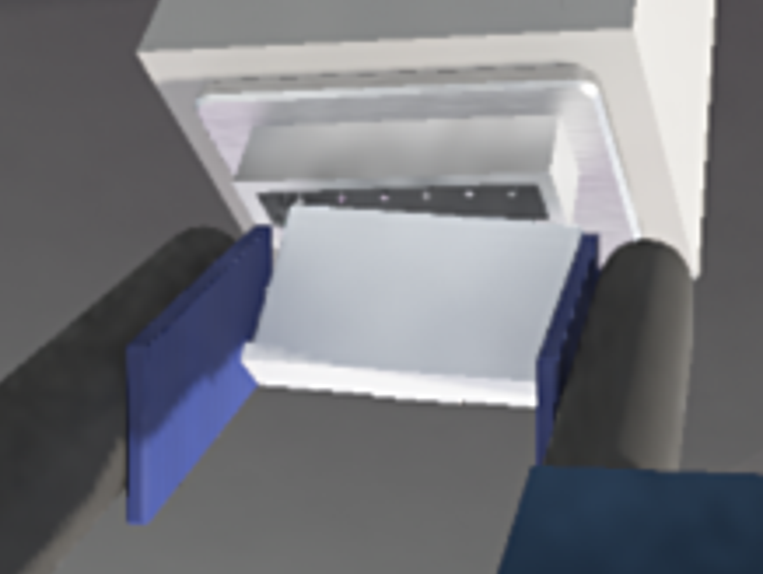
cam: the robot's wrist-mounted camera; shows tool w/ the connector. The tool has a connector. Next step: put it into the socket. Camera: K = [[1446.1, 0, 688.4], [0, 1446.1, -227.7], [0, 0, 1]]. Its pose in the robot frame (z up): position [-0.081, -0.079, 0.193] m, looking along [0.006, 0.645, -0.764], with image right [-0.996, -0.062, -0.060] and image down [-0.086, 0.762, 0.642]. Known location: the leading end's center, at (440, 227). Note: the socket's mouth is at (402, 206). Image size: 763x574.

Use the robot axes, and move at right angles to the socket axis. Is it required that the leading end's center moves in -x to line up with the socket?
No

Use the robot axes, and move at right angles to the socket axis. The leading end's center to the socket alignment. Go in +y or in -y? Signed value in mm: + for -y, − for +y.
-1.1

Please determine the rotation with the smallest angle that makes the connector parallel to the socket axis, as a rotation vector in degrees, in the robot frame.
[10, -1, 0]

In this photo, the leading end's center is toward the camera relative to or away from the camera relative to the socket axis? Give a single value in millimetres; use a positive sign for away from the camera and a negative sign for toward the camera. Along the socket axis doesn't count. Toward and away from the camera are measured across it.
-2.1

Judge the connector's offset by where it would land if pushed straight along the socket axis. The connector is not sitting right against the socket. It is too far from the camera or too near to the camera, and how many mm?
Too near to the camera, by 2.1 mm.

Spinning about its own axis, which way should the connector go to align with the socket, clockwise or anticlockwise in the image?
It should go anticlockwise.

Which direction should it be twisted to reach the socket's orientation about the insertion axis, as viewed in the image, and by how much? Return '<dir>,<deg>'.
counterclockwise,7

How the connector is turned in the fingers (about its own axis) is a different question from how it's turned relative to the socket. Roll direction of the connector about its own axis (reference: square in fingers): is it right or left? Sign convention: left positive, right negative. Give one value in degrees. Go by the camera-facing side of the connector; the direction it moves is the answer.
0

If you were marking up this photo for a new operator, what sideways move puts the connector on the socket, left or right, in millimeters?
Left, 5.5 mm

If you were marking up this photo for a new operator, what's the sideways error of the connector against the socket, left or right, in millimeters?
Right, 5.5 mm

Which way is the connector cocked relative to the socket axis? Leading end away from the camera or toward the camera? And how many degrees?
10° toward

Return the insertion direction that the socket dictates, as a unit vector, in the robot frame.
[0.00, 0.00, -1.00]
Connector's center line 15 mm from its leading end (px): (417, 341)
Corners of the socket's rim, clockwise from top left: (253, 192), (537, 182), (551, 220), (274, 229)
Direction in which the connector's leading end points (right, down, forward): [0.08, -0.76, 0.64]
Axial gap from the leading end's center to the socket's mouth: 3.3 mm
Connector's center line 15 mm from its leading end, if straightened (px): (417, 333)
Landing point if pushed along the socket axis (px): (445, 205)
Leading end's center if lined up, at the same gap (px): (397, 227)
